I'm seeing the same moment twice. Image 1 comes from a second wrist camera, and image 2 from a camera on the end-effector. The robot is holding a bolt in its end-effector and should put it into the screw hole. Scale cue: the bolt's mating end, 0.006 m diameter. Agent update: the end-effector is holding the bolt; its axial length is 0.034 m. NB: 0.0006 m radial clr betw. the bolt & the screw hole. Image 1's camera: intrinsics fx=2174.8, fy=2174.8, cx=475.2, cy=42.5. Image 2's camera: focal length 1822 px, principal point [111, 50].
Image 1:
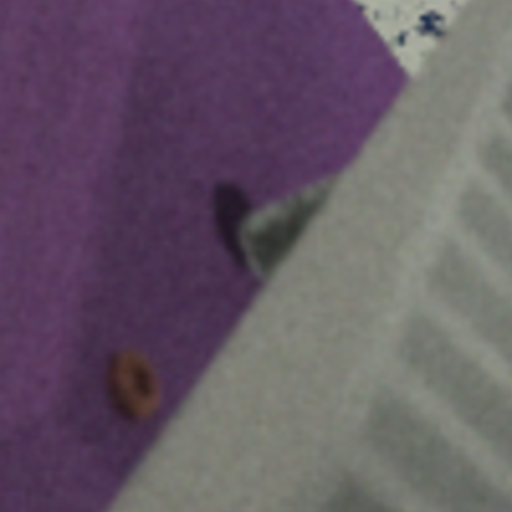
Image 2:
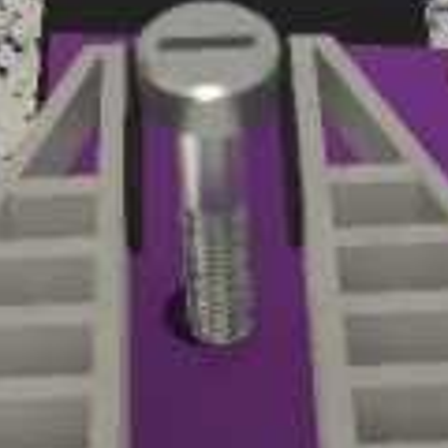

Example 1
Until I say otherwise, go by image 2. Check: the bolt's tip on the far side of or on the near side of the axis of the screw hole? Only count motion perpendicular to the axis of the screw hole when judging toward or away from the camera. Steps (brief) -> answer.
Image 2: leading end at [220, 321], screw hole at [199, 315]
Image 1: leading end at [264, 252], screw hole at [238, 226]
Let g be the gap along the axis, d the offset away from image 2's camera, and s the offset to the right in image 2
s ≈ 2.0 mm
In image 2 it looks -0.3 mm out along the axis: 0.64 g + 0.77 d - 0.01 s = -0.3
In image 1 it looks 1.1 mm out along the axis: 0.9 g + 0.36 d + 0.25 s = 1.1
Solving: g = 1.2 mm, d = -1.4 mm
Answer: Near side

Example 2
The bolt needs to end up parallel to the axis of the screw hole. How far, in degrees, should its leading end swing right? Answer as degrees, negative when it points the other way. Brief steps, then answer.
Leading end at [220, 321]
30 mm back along its center line: [209, 83]
If it were straight, that would be at [250, 83]
The difference has a component of 40.9 px left
At about 12.42 px/mm, that's 40.9 / 12.42 = 3.3 mm
Its rear end leans asin(3.3 / 30) = 6° that way, so its leading end points right
Answer: -6

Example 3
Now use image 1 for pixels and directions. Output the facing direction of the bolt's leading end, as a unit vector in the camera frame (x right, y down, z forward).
[-0.83, 0.40, 0.38]

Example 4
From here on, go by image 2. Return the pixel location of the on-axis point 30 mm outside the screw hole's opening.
[226, 79]

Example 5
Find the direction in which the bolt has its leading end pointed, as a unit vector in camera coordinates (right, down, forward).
[0.07, 0.74, 0.67]

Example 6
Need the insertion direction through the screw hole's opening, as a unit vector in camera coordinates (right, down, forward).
[-0.04, 0.74, 0.67]

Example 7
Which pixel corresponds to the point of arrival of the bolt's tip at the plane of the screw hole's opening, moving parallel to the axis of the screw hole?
[219, 330]

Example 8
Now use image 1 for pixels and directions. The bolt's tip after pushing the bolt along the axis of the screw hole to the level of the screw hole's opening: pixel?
[249, 258]
